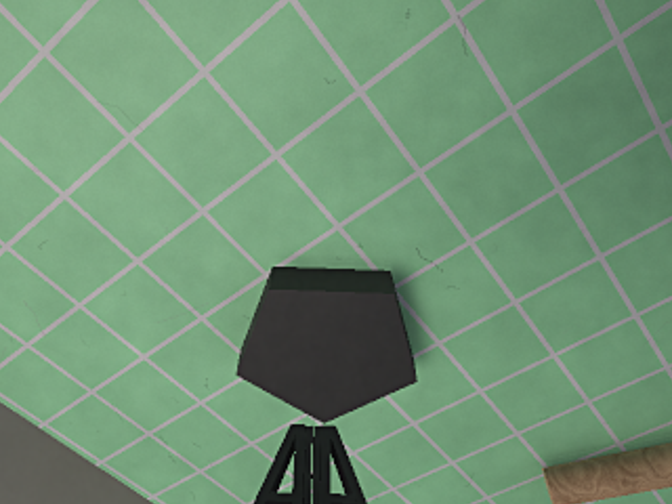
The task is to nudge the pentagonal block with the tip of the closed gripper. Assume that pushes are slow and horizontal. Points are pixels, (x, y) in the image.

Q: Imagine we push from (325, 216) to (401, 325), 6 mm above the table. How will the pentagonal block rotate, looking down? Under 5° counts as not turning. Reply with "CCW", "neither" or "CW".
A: CW
